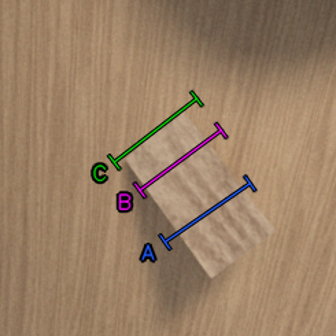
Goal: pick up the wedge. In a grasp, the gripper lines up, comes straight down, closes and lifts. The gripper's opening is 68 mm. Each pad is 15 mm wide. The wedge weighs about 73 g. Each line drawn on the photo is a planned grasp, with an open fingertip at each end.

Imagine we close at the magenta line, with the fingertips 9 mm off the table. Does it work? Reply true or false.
true
